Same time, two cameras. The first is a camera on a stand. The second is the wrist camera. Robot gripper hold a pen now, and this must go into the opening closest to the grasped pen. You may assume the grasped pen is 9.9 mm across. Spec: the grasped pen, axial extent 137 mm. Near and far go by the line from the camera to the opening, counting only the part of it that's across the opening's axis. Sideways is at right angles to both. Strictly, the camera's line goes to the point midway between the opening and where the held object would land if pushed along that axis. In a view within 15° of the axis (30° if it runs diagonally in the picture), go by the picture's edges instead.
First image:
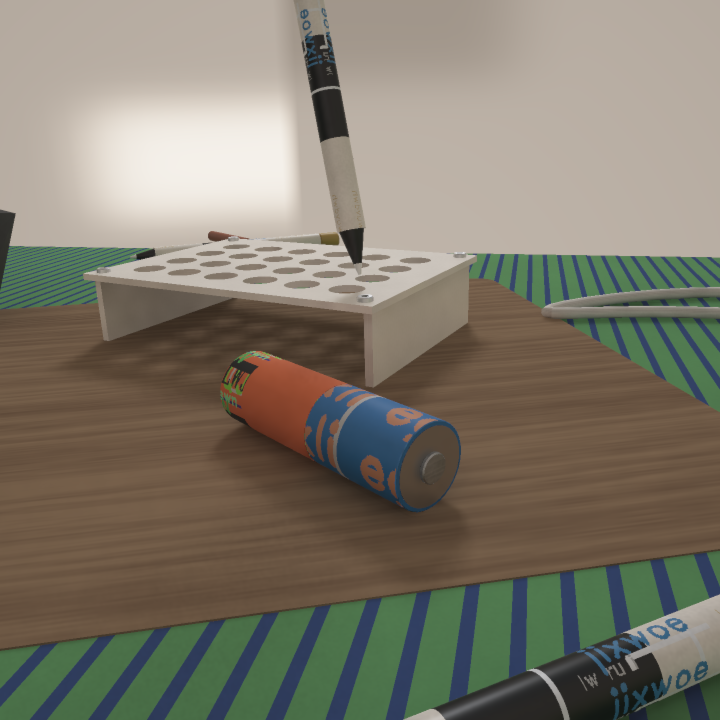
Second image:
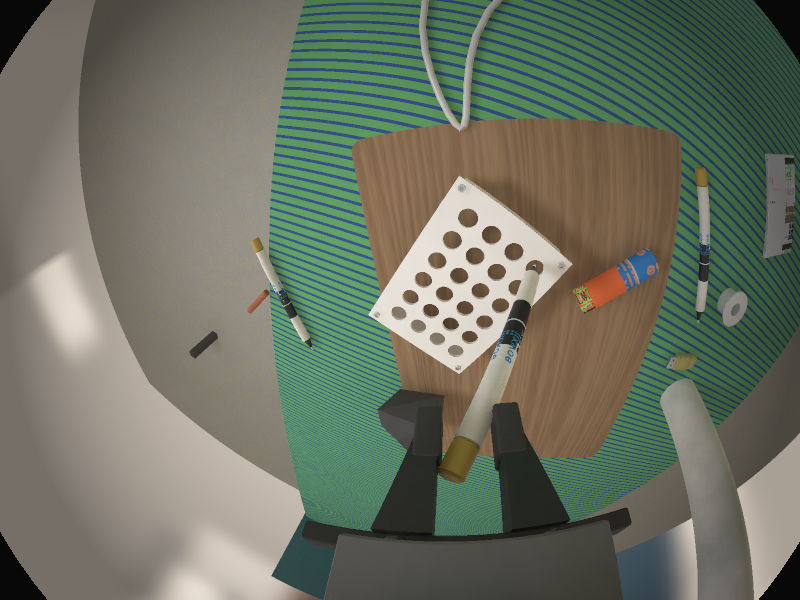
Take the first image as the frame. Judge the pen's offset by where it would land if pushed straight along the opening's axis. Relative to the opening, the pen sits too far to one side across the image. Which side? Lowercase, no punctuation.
right
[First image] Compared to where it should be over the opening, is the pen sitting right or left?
right
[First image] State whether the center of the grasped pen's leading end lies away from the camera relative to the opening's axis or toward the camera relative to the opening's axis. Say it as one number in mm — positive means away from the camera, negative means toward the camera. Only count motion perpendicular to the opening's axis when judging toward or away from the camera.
+1.5
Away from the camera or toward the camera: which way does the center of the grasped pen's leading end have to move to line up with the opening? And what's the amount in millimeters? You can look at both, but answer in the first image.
Toward, 1.5 mm
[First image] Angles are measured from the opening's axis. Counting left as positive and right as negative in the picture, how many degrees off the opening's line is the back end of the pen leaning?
9°
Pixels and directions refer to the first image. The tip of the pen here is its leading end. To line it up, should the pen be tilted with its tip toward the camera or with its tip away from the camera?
Tilt it 14° with its tip away from the camera.
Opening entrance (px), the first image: (346, 289)
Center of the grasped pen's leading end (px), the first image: (359, 274)
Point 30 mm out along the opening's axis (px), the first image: (343, 198)
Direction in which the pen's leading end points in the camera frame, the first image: [0.18, 0.98, 0.09]
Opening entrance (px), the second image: (534, 269)
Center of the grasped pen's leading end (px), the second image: (534, 265)
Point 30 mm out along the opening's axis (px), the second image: (540, 290)
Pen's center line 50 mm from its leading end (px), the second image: (519, 313)
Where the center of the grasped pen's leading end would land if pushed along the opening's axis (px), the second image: (534, 262)
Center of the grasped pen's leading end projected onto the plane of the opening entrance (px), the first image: (360, 287)
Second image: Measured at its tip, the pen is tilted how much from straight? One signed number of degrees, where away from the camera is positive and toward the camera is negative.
-2°
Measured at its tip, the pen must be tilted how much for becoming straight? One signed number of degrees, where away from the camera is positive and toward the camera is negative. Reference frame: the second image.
+2°
